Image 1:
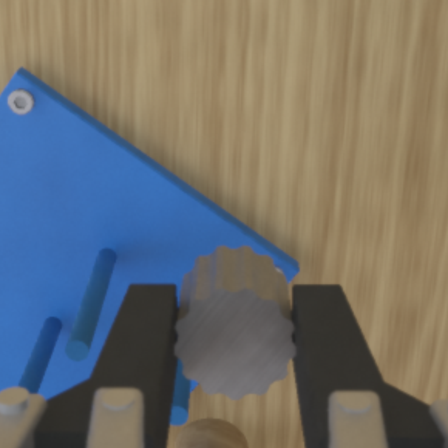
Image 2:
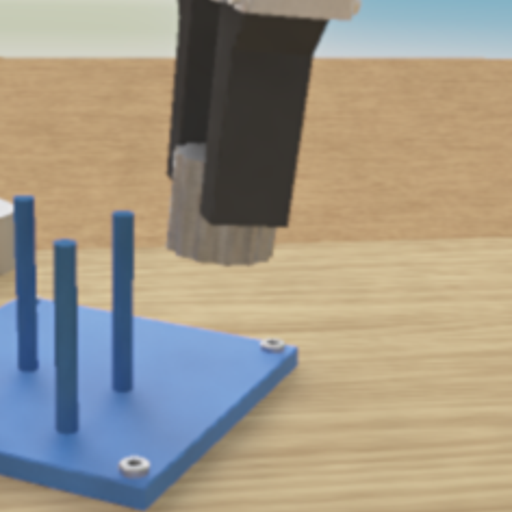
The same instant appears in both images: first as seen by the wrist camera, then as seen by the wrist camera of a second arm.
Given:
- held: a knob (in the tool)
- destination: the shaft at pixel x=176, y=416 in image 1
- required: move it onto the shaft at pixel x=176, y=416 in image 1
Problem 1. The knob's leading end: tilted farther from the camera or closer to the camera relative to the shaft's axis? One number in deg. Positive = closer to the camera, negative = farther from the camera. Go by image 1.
-4

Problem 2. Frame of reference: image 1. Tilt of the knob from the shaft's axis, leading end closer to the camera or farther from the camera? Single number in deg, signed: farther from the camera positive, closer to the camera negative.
4
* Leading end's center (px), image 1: (234,295)
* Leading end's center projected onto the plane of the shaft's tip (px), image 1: (234,293)

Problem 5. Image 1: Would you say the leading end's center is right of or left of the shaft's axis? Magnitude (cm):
Right, 1.12 cm

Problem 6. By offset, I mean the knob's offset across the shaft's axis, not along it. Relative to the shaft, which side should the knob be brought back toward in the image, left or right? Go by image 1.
Left
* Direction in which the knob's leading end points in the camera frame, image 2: [-0.10, 0.92, 0.37]
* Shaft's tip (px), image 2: (64,242)
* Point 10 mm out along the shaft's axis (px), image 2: (64,197)
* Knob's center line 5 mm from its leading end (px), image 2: (221,227)
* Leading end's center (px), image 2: (219,250)

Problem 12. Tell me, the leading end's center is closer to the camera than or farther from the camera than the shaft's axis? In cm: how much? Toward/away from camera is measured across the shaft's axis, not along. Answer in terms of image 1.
Closer, 3.18 cm

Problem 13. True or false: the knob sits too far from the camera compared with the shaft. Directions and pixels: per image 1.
False
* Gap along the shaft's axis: 0.10 cm
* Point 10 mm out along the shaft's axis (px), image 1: (173,447)
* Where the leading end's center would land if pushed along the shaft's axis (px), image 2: (219,254)
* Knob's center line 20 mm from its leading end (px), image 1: (234,343)
